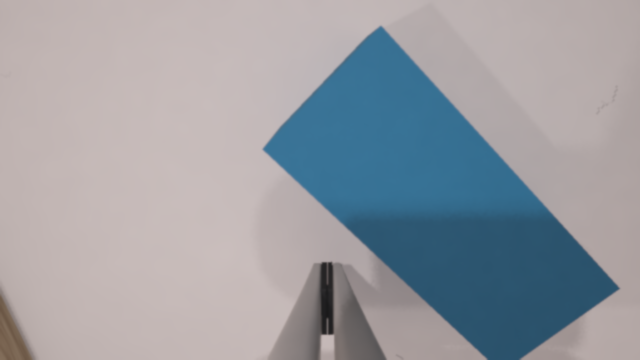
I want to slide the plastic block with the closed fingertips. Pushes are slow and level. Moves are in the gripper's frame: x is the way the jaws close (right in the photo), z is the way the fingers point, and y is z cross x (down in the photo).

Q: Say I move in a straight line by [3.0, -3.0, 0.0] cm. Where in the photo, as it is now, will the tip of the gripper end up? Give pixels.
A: [412, 205]

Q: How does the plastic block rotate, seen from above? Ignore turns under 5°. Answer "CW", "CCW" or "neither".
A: neither

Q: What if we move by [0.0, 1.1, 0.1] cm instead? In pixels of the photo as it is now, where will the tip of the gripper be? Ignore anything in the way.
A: [327, 306]
